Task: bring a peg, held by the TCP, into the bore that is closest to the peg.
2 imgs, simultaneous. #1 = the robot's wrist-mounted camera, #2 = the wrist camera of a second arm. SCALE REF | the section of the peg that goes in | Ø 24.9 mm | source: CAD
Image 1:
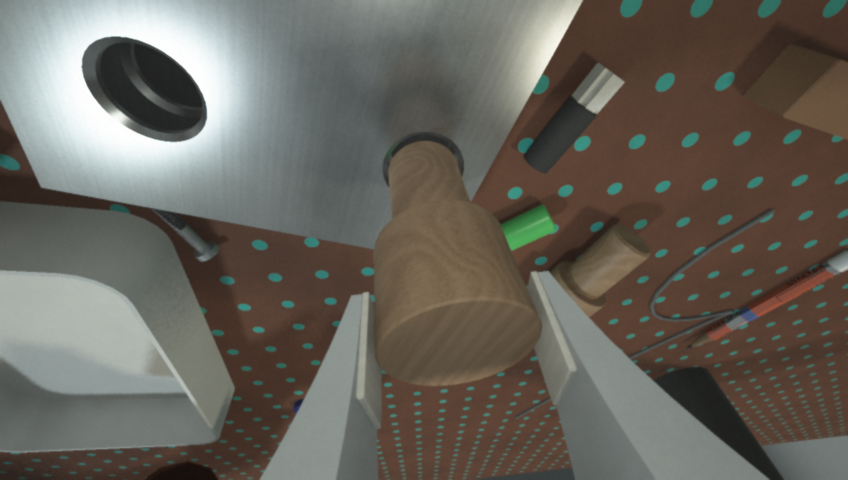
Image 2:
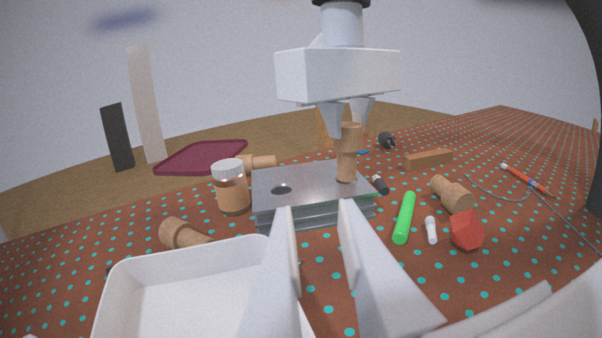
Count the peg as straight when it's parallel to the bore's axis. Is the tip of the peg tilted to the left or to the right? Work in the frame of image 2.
The tip is tilted to the left.
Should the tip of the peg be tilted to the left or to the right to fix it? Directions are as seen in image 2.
The tip should be tilted to the right.
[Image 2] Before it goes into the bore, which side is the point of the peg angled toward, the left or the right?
It's angled toward the left.
